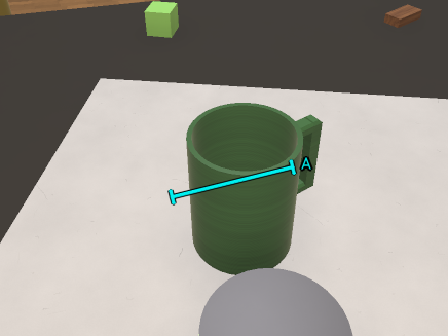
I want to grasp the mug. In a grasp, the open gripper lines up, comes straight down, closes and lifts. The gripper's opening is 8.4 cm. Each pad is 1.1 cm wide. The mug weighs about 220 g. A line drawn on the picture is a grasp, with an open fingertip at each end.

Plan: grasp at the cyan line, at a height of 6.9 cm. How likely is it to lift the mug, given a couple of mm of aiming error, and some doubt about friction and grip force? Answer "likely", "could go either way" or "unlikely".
unlikely
